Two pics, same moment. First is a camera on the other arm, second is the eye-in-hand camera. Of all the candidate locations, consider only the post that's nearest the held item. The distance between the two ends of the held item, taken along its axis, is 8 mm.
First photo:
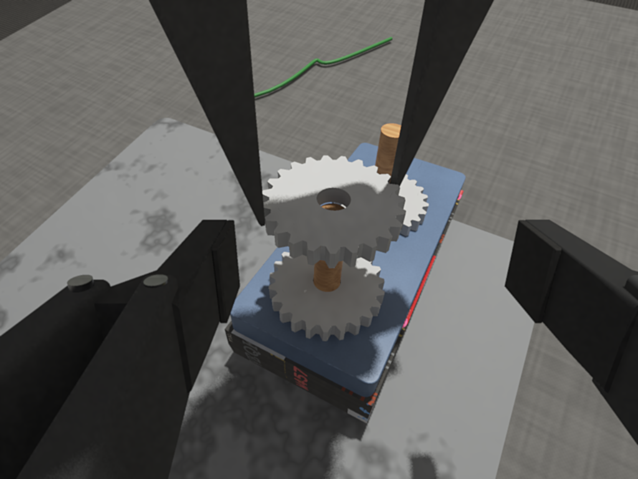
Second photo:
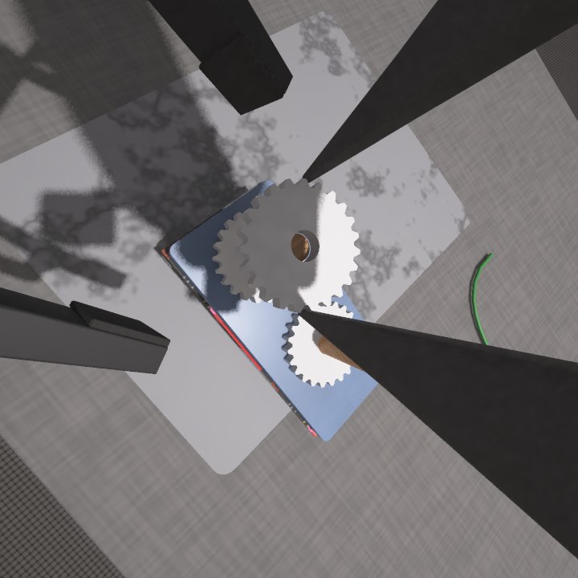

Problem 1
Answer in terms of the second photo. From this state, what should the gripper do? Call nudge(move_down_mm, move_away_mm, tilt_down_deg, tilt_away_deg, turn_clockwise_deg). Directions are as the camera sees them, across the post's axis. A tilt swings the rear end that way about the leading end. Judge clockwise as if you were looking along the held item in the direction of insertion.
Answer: nudge(0.0, 0.0, 0, 0, 0)
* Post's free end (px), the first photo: [332, 214]
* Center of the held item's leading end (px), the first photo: [332, 213]
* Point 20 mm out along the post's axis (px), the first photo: [335, 176]
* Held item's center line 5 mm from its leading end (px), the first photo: [333, 204]
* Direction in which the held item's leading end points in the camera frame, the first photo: [-0.03, 0.67, 0.74]
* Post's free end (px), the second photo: [296, 247]
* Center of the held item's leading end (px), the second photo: [297, 247]
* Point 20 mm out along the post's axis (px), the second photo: [318, 243]
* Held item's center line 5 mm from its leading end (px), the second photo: [302, 246]
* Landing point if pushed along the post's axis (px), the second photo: [296, 247]
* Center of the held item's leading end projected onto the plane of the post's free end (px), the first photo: [332, 214]
